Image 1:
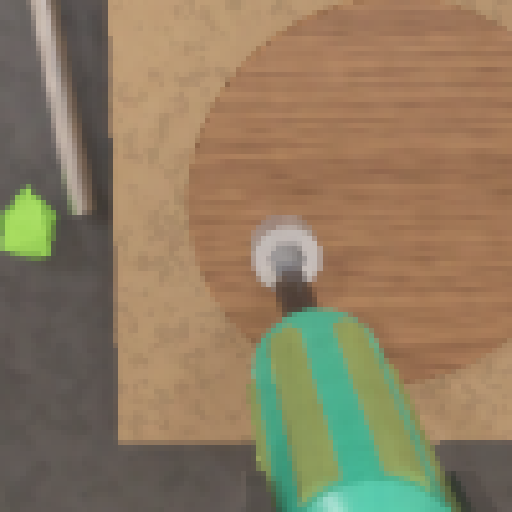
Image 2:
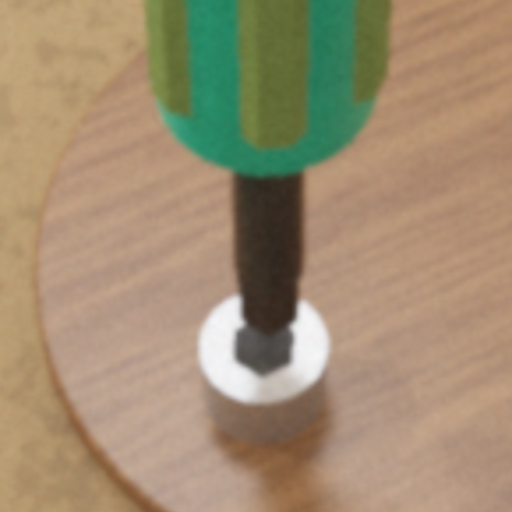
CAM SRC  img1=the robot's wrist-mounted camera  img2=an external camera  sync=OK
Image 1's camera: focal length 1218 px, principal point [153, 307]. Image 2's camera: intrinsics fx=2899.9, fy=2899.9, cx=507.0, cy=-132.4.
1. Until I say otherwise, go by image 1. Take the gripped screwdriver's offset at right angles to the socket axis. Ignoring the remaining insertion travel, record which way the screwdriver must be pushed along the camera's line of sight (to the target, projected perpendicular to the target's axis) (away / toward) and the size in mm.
Toward, 1.7 mm
